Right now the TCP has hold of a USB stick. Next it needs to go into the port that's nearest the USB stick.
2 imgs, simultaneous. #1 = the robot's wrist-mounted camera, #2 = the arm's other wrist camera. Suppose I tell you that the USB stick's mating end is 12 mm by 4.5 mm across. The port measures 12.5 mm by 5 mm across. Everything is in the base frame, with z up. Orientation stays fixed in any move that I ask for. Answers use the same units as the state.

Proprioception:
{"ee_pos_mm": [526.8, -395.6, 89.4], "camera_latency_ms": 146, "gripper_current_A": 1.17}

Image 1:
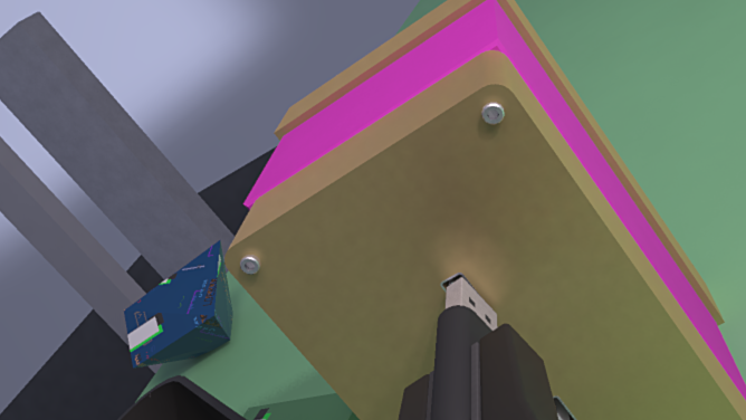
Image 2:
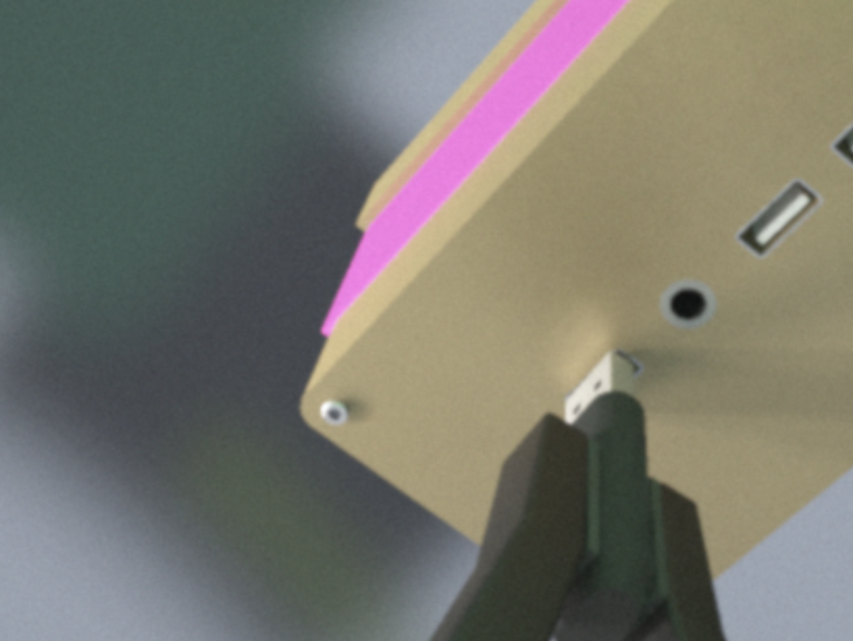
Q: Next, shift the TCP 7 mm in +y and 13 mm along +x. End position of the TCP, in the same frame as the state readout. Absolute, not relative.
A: [539.8, -388.6, 89.4]
